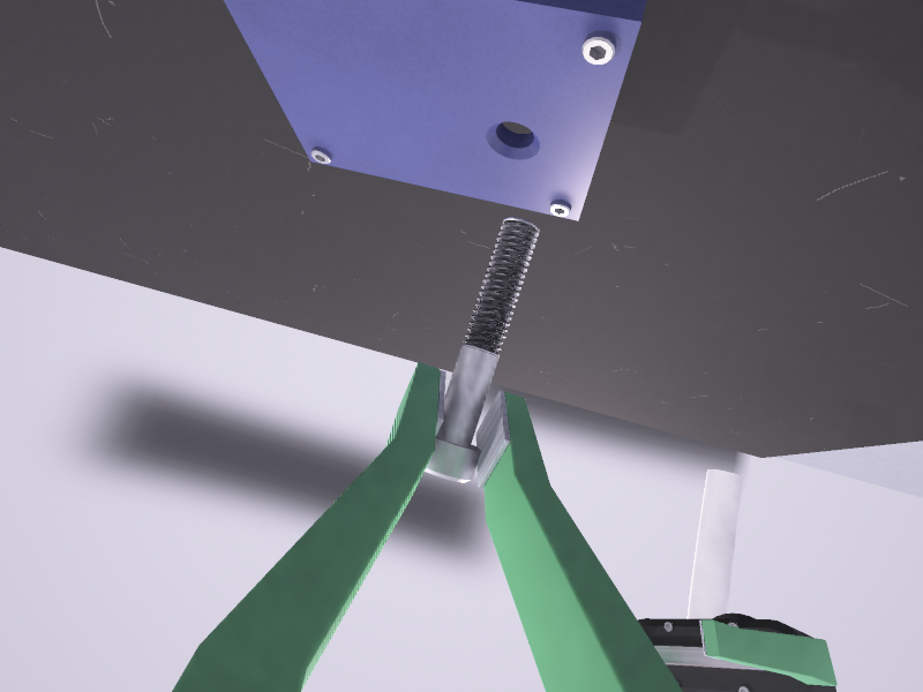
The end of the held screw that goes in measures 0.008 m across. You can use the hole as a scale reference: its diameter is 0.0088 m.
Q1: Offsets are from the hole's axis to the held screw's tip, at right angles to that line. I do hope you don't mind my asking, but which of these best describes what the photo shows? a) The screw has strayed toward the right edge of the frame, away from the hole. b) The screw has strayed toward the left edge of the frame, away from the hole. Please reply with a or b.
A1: a

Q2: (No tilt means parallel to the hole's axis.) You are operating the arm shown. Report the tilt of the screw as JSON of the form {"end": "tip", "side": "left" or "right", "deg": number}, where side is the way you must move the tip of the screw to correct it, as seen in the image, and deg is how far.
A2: {"end": "tip", "side": "left", "deg": 2}

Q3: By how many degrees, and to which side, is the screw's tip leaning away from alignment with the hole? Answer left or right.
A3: 2 degrees, right

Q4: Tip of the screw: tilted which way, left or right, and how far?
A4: 2° to the right

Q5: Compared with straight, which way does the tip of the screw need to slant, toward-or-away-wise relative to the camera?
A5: Away from the camera

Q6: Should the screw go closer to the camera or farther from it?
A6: Farther
